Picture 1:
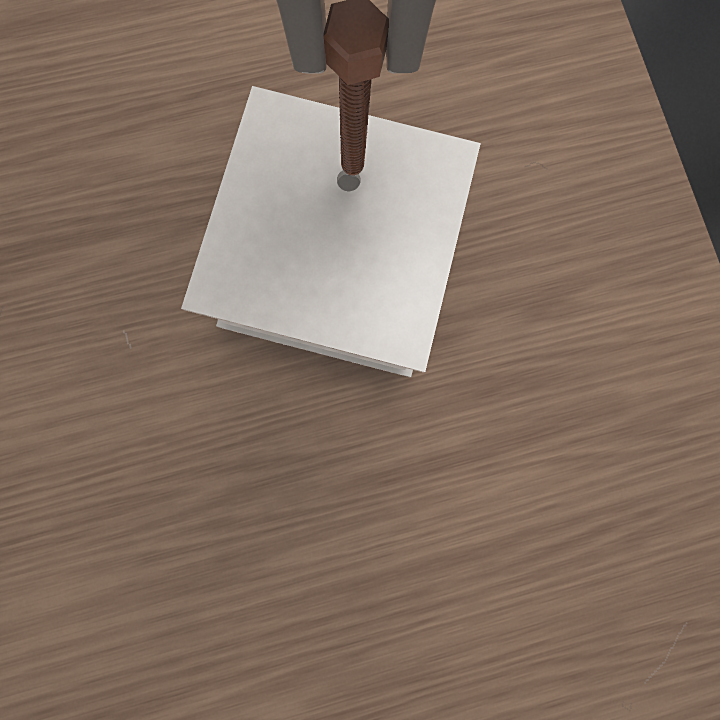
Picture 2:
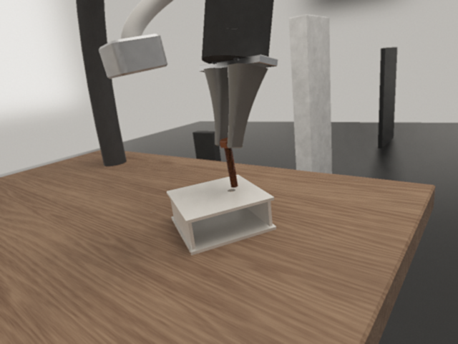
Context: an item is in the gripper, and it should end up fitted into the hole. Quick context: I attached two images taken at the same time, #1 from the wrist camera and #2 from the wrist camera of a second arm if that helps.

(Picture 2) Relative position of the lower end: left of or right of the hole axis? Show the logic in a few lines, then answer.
Lower end at [234, 186], hole at [231, 190]
Gap along the axis ≈ 3.6 mm
Pushed straight in, it lands at [234, 189]
Its miss has a component of 3.5 px right
Scale that way ≈ 0.99 px/mm
Offset = 3.5 / 0.99 = 3.5 mm
So: right

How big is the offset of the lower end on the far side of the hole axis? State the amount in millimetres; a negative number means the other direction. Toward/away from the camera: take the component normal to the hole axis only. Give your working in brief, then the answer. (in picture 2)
Picture 2: lower end at [234, 186], hole at [231, 190]
Picture 1: lower end at [352, 164], hole at [348, 180]
Let g be the gap along the axis, d the offset away from picture 2's camera, and s the offset to the right in picture 2
s ≈ 3.5 mm
In picture 2 it looks 3.6 mm out along the axis: 0.94 g + 0.35 d = 3.6
In picture 1 it looks 1.5 mm across the axis (right is positive): -0.8 d + 0.6 s = 1.5
Solving: g = 3.6 mm, d = 0.8 mm
So: 0.8

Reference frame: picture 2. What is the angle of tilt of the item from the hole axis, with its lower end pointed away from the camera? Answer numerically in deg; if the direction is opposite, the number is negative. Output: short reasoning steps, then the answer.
If it were straight, the item would be seen about 70° from end-on
It's seen about 66° from end-on
Its rear end leans 70 - 66 = 4° towards the camera, so its lower end points away from the camera
So: 4

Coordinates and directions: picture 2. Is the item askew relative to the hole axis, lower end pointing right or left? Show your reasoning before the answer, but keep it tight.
Lower end at [234, 186]
30 mm back along its center line: [229, 158]
If it were straight, that would be at [231, 157]
The difference has a component of 1.6 px left
At about 1.02 px/mm, that's 1.6 / 1.02 = 1.6 mm
Its rear end leans asin(1.6 / 30) = 3° that way, so its lower end points right
So: right
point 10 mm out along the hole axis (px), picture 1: [348, 161]
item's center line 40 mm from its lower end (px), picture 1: [355, 65]
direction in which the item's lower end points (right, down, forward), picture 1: [-0.04, 0.02, 1.00]
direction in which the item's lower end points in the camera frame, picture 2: [0.16, 0.92, 0.36]
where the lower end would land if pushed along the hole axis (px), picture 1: [352, 171]

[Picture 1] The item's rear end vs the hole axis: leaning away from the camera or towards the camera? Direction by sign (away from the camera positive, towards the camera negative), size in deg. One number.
-5

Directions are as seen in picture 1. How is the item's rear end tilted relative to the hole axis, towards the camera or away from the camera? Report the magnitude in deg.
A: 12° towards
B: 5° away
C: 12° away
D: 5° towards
D
